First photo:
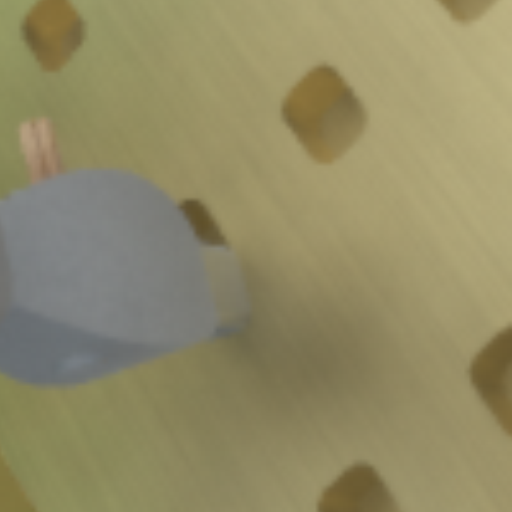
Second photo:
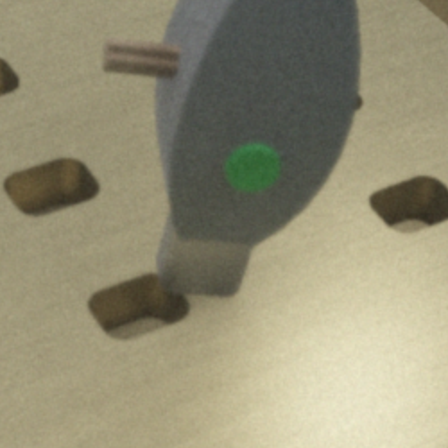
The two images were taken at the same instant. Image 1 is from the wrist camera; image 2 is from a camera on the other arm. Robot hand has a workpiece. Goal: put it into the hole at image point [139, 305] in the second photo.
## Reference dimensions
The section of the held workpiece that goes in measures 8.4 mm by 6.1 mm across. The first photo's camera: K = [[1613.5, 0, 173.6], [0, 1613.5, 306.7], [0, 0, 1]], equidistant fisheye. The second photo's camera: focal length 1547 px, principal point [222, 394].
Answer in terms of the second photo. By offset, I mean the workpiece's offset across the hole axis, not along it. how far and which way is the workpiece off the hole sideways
5.5 mm right
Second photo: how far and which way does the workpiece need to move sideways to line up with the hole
5.5 mm left
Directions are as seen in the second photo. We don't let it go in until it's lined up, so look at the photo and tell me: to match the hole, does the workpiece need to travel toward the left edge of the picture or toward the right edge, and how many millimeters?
Toward the left edge, 5.5 mm
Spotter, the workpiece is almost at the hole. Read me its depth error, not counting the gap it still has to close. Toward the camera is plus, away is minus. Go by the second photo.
-4.0 mm
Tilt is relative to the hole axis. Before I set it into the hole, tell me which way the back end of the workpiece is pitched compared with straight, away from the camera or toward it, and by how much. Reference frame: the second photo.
Away from the camera by 5°
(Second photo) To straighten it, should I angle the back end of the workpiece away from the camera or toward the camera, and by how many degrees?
Toward the camera, 5 degrees
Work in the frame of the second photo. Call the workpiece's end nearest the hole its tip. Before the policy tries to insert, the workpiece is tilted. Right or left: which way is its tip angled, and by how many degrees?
Left, 8 degrees
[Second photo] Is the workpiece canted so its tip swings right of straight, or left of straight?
Left
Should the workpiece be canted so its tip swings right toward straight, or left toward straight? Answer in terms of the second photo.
Right
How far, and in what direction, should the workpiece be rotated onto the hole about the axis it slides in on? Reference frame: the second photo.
23 degrees counterclockwise
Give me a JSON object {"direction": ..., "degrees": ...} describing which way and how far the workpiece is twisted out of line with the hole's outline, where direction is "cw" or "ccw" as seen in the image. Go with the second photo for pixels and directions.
{"direction": "cw", "degrees": 23}
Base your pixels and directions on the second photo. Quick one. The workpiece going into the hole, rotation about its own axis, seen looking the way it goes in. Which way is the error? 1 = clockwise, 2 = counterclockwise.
1
